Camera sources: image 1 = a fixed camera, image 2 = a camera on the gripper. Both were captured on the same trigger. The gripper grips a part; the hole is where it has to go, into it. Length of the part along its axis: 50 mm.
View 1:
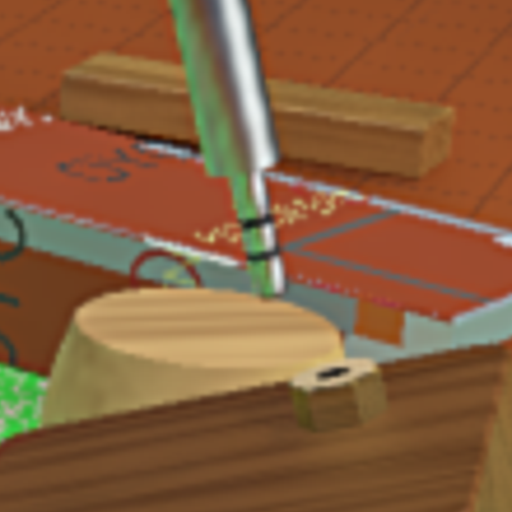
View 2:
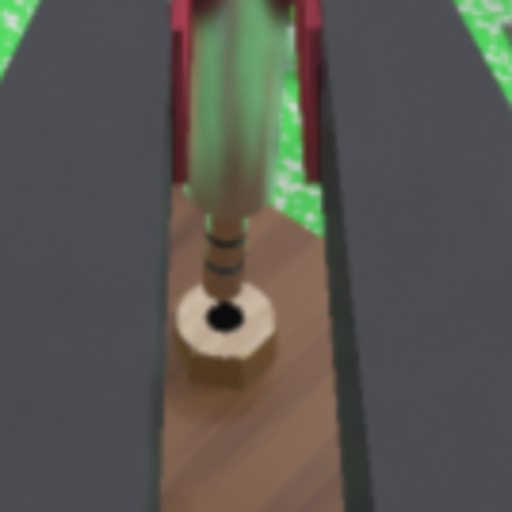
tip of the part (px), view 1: (272, 295)
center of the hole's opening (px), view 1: (333, 373)
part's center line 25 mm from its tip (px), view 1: (221, 58)
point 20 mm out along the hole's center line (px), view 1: (289, 187)
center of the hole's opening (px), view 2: (225, 317)
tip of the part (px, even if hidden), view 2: (222, 289)
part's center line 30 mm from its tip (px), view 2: (238, 49)
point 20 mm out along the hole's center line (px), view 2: (224, 172)
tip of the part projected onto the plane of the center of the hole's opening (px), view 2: (222, 360)
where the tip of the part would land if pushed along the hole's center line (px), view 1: (294, 388)

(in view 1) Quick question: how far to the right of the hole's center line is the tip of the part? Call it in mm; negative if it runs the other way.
-4.2

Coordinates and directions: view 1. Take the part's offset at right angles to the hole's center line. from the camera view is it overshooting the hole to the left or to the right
to the left

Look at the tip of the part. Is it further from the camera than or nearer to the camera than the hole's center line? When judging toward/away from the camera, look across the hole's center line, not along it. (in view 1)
nearer

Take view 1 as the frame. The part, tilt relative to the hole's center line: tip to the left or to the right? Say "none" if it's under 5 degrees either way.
none

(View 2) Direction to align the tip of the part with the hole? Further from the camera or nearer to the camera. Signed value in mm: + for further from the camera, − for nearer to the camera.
+4.8

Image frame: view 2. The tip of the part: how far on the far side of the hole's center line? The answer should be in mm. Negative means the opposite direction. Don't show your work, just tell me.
-4.8
